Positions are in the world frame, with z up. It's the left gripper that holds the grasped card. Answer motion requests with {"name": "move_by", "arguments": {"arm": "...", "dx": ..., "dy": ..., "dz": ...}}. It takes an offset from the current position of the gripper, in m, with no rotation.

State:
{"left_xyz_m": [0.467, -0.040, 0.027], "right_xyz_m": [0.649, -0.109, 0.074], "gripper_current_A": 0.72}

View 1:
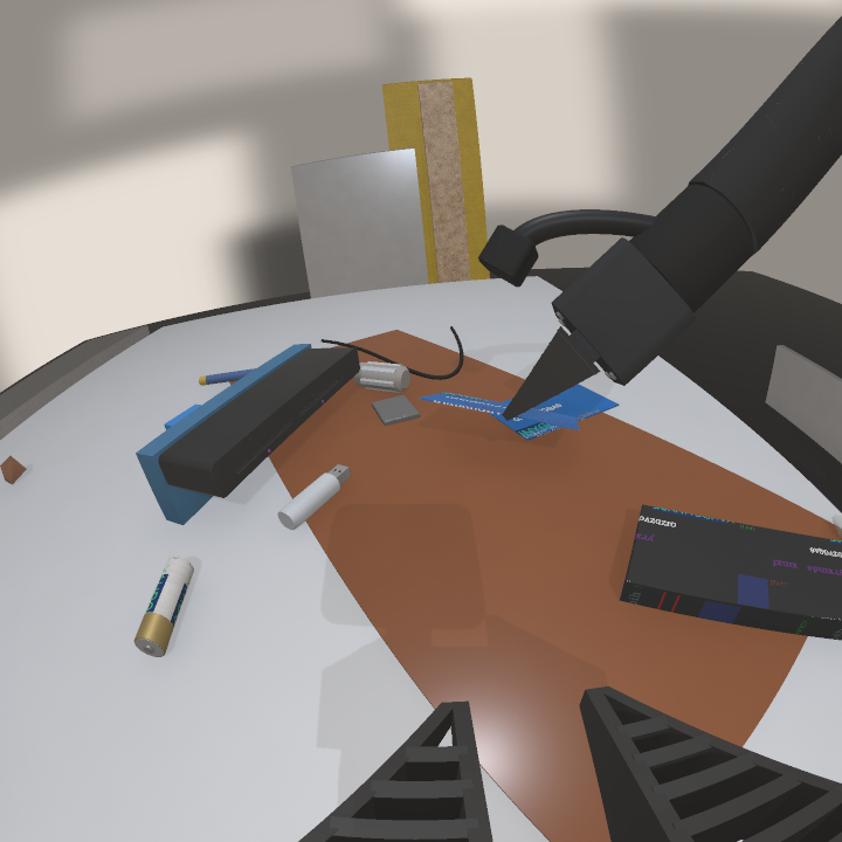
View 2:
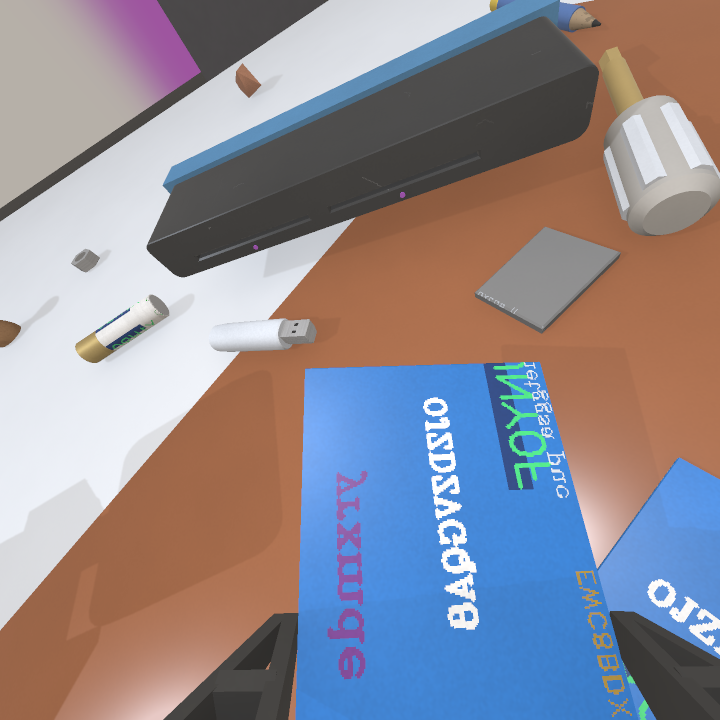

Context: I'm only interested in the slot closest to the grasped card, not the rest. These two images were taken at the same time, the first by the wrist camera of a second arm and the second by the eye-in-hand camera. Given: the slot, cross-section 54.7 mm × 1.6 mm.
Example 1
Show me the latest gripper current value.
0.72 A
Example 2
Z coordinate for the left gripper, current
0.027
